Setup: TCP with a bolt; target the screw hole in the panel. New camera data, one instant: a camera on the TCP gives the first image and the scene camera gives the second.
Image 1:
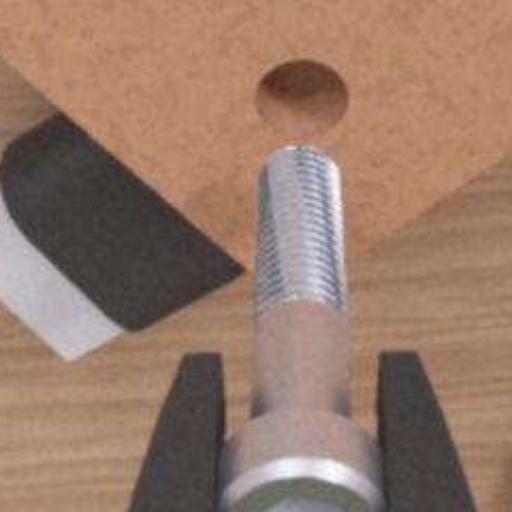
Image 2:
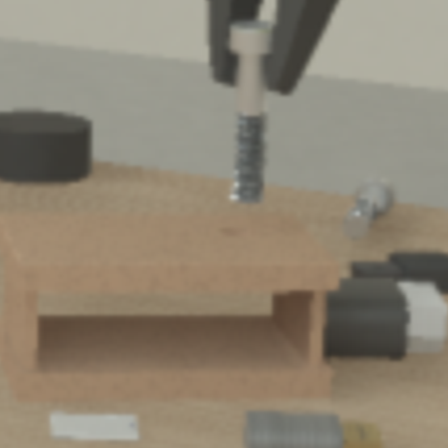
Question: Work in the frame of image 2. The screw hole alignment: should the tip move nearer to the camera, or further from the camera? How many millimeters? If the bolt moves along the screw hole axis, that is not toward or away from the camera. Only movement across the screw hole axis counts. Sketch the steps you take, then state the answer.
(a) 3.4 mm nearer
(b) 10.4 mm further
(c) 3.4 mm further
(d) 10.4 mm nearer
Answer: Image 2: tip at (248, 200), screw hole at (237, 231)
Image 1: tip at (298, 178), screw hole at (301, 99)
Let g be the gap along the axis, d the offset away from image 2's camera, and s the offset to the right in image 2
s ≈ 2.2 mm
In image 2 it looks 8.1 mm out along the axis: 0.97 g + 0.25 d = 8.1
In image 1 it looks 7.5 mm out along the axis: 0.56 g + 0.75 d + 0.36 s = 7.5
Solving: g = 7.5 mm, d = 3.4 mm
=> a

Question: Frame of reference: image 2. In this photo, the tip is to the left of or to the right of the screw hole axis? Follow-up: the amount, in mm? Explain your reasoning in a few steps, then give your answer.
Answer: Tip at (248, 200), screw hole at (237, 231)
Gap along the axis ≈ 7.6 mm
Pushed straight in, it lands at (246, 229)
Its miss has a component of 8.9 px to the right
Scale that way ≈ 4.03 px/mm
Offset = 8.9 / 4.03 = 2.2 mm
=> right, 2.2 mm

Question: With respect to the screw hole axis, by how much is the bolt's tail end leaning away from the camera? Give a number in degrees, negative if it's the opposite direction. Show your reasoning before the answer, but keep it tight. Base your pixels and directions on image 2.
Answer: If it were straight, the bolt would be seen about 77° from end-on
It's seen about 73° from end-on
Its tail end leans 77 - 73 = 4° nearer to the camera, so its tip points further from the camera
=> -4

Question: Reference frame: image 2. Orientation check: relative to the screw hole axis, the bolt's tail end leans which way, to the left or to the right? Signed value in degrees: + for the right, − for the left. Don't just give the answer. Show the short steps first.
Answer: Tip at (248, 200)
30 mm back along its center line: (252, 84)
If it were straight, that would be at (254, 82)
The difference has a component of 1.9 px to the left
At about 4.1 px/mm, that's 1.9 / 4.1 = 0.5 mm
Its tail end leans asin(0.5 / 30) = 1° that way, so its tip points to the right
=> -1
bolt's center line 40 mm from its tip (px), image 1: (301, 480)
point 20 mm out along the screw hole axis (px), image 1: (306, 228)
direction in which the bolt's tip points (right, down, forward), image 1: [0.01, -0.57, 0.82]
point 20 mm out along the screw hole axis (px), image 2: (241, 154)
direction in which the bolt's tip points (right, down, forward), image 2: [-0.01, 0.95, 0.33]
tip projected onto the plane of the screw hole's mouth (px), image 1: (297, 132)
